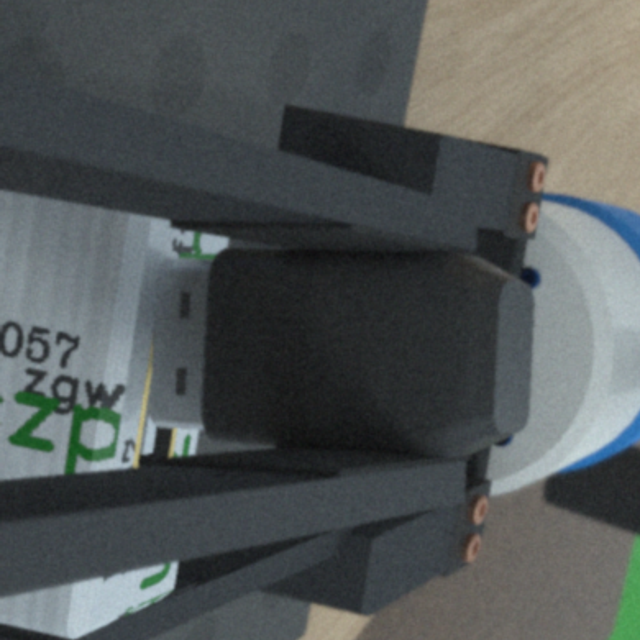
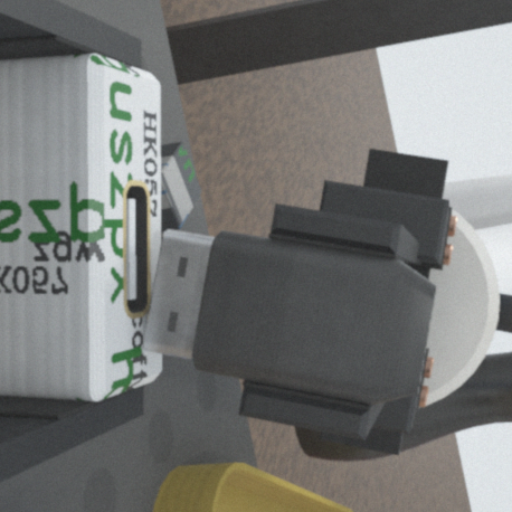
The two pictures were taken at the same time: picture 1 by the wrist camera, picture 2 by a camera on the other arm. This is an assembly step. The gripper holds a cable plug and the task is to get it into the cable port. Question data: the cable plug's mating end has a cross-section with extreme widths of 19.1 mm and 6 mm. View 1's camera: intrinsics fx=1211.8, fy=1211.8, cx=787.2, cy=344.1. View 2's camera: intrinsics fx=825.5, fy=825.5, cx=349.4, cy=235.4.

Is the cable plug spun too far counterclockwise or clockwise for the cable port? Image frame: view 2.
Clockwise

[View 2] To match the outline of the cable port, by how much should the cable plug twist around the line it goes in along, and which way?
Anticlockwise, 4°.

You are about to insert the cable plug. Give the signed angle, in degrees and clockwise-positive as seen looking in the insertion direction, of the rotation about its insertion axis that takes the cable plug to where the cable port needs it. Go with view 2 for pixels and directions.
-4°

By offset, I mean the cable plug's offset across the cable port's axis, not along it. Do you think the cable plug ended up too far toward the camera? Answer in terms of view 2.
No

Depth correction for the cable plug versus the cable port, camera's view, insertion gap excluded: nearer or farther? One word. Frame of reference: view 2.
nearer

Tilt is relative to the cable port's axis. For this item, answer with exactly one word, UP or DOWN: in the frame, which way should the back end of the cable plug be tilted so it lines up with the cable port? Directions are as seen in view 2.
UP

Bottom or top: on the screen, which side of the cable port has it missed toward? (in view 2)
bottom

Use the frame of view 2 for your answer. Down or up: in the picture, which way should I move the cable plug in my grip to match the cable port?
up

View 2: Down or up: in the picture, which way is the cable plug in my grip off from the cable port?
down

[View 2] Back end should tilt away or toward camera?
toward
